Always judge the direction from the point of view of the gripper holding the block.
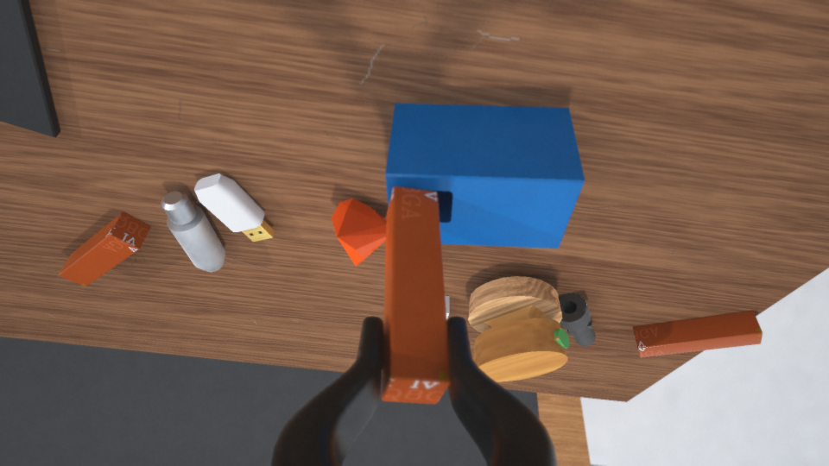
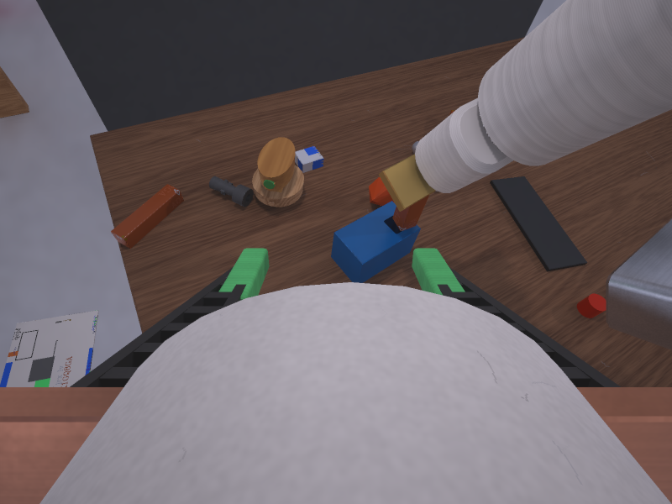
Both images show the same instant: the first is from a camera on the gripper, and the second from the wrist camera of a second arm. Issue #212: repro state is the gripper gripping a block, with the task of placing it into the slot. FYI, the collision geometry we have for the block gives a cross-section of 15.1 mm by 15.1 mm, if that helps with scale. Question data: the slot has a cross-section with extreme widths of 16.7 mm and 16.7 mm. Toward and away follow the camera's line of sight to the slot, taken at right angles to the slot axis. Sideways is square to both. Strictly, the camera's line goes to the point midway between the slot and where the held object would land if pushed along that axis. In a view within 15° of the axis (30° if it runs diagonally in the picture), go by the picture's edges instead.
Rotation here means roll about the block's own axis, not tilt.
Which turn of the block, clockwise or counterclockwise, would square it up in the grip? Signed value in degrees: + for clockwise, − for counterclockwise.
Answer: -11.7

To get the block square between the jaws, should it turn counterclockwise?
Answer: Yes
